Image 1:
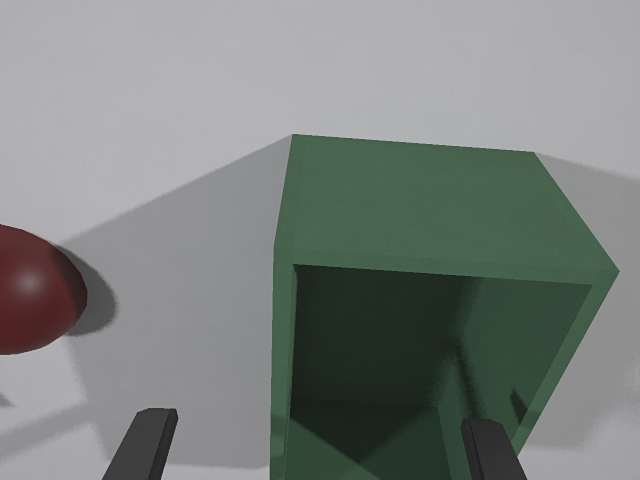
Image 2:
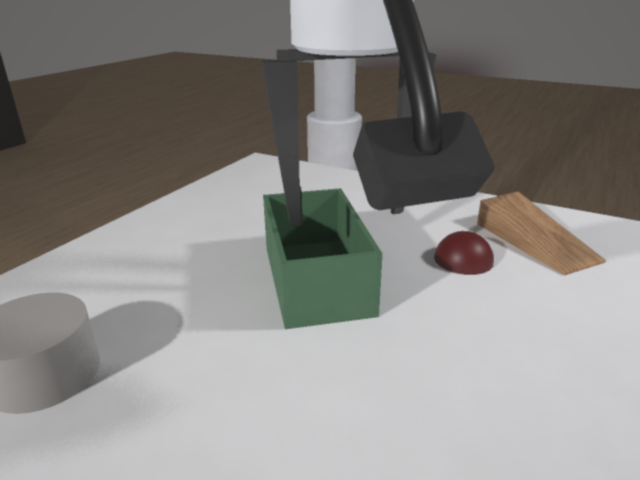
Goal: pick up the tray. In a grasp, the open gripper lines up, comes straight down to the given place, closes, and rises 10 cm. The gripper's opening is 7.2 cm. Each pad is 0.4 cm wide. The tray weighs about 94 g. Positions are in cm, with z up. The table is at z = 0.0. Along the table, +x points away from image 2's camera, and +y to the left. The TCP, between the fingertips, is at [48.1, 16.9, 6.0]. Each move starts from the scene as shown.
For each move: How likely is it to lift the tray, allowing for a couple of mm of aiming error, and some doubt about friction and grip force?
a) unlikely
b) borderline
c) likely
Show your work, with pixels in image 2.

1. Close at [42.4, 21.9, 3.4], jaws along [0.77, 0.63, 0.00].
Open fingertips: [251, 267] and [311, 310]
Their height above the table: 3.4 cm
Way in: clear.
The fingers overlap it by 2.1 cm from their tips.
They meet a corner or a slope.
That's too steep for friction to hold.
Answer: a

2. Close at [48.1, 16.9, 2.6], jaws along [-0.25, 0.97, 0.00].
Open fingertips: [303, 263] and [388, 251]
Their height above the table: 2.6 cm
Way in: clear.
The fingers overlap it by 2.9 cm from their tips.
Width at the pads: 0.4 cm
Once gripped, the pads press on it about 5° from head-on.
Weight: about 94 g
Center of mass: [316, 256], 3.5 cm horizontally from the middle of where it's gripped
The pads can hold that.
Answer: c

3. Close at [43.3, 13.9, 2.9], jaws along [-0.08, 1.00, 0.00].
Open fingertips: [341, 288] and [439, 283]
Their height above the table: 2.9 cm
Way in: a finger hits the tray at [341, 258].
Answer: a

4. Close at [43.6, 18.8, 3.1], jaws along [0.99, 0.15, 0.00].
Open fingertips: [316, 257] and [332, 310]
Their height above the table: 3.1 cm
Way in: clear.
The fingers overlap it by 2.4 cm from their tips.
Width at the pads: 0.4 cm
Once gripped, the pads press on it head-on.
Weight: about 94 g
Center of mass: [316, 256], 6.1 cm horizontally from the middle of where it's gripped
The pads can hold that.
Answer: c

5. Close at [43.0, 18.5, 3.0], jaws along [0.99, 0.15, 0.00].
Open fingertips: [319, 262] and [336, 317]
Their height above the table: 3.0 cm
Way in: clear.
The fingers overlap it by 2.5 cm from their tips.
Width at the pads: 0.3 cm
Once gripped, the pads press on it head-on.
Weight: about 94 g
Center of mass: [316, 256], 6.0 cm horizontally from the middle of where it's gripped
The pads can hold that.
Answer: c

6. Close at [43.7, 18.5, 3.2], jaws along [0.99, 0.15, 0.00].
Open fingertips: [319, 255] and [336, 308]
Their height above the table: 3.2 cm
Way in: clear.
The fingers overlap it by 2.3 cm from their tips.
Width at the pads: 0.4 cm
Once gripped, the pads press on it head-on.
Weight: about 94 g
Center of mass: [316, 256], 6.0 cm horizontally from the middle of where it's gripped
The pads can hold that.
Answer: c
